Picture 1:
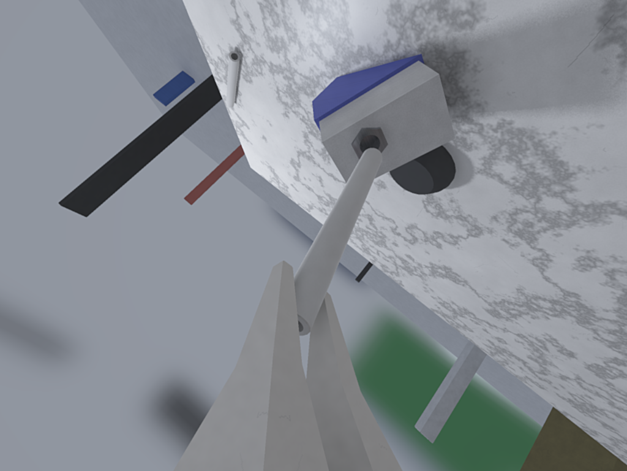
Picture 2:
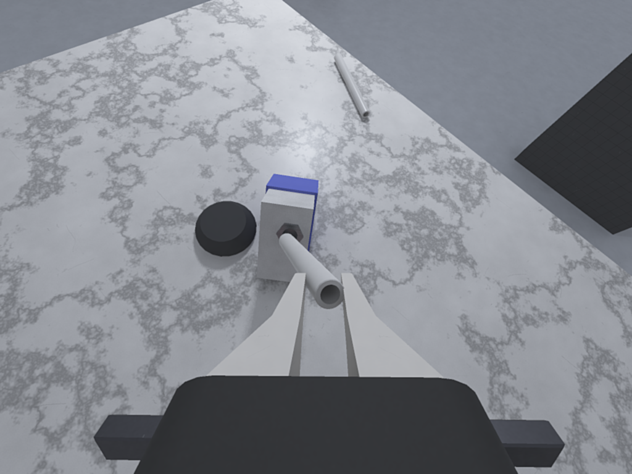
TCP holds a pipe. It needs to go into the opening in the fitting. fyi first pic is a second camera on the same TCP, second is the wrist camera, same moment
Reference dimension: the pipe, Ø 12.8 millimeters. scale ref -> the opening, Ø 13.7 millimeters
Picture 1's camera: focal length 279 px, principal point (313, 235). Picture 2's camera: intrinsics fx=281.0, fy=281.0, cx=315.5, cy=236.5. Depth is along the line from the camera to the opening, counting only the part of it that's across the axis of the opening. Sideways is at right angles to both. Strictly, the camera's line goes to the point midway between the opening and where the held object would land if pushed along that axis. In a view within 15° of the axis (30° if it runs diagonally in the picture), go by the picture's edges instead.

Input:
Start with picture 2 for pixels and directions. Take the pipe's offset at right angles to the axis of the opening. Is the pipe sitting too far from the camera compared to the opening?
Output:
No
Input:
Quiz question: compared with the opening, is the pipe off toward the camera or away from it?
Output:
Toward it
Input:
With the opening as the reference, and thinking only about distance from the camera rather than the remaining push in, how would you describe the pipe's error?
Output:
Closer to the camera than the target
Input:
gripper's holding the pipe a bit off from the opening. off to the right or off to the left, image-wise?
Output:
to the left
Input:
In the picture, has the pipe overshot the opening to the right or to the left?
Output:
It has overshot to the left.
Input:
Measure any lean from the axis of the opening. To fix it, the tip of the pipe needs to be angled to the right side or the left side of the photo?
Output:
It needs to be angled to the right side.
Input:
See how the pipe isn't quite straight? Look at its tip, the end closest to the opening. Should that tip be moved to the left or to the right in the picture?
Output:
Right
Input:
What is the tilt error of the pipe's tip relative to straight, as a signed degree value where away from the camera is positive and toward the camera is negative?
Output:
+20°
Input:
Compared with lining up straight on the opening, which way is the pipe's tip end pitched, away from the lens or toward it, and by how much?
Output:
Away from the lens, 20°
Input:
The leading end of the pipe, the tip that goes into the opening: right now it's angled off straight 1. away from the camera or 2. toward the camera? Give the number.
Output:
1
